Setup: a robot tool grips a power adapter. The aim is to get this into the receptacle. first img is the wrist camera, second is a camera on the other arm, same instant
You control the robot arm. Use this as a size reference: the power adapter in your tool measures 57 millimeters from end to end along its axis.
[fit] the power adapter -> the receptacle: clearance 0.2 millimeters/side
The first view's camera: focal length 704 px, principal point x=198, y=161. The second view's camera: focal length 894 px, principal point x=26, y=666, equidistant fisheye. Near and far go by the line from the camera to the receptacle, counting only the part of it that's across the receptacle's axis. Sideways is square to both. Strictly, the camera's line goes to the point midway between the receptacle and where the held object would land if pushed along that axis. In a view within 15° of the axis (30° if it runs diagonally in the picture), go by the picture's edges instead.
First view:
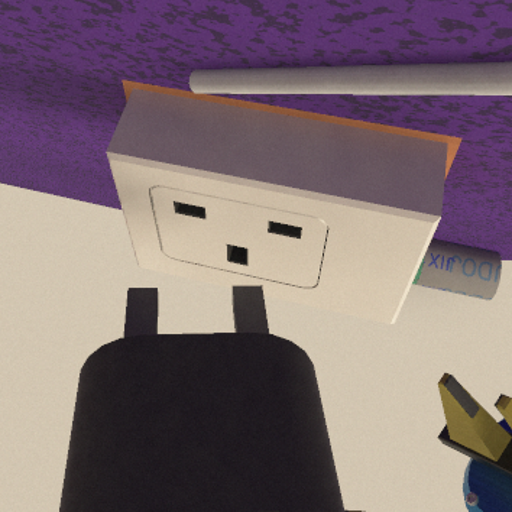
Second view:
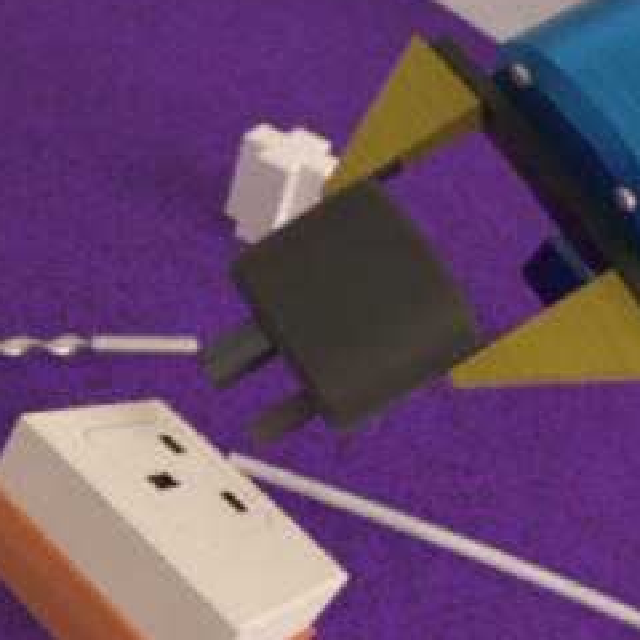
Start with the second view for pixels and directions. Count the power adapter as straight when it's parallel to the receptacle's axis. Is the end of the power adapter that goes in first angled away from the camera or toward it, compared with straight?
toward
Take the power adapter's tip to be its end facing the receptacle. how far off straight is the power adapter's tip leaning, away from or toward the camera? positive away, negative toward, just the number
-15°
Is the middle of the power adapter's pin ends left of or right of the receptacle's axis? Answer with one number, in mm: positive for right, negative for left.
-3
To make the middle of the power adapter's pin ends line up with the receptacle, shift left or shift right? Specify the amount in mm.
3 mm right
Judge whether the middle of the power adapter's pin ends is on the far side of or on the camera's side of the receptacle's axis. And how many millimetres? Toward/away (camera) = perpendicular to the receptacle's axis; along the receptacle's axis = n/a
2 mm to the far side
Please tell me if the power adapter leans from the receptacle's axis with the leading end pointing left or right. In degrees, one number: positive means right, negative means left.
-25
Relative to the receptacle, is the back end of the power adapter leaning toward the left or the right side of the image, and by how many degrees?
Toward the right side, 25 degrees
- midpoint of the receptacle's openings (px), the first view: x=237, y=240
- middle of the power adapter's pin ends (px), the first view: x=195, y=324
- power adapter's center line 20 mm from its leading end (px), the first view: x=197, y=398
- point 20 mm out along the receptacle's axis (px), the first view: x=215, y=317
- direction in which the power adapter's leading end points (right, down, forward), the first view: [-0.02, -0.53, 0.85]
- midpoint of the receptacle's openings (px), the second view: x=181, y=477
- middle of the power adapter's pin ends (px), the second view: x=218, y=390
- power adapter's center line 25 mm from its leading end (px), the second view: x=310, y=332
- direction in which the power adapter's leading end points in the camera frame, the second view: [-0.78, 0.47, 0.41]
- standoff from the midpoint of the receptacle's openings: 23 mm
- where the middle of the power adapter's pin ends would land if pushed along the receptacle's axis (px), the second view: x=171, y=466
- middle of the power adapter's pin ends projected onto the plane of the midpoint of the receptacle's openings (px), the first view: x=221, y=236
